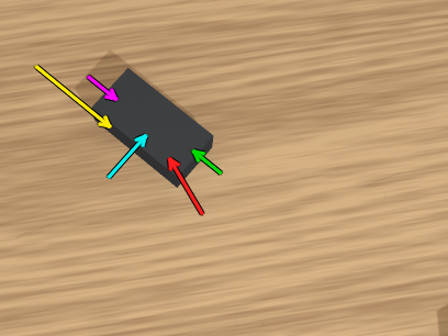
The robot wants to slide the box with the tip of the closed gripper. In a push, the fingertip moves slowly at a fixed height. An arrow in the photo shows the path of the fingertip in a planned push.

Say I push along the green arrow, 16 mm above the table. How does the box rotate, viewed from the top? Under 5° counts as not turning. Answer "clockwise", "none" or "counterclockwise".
none
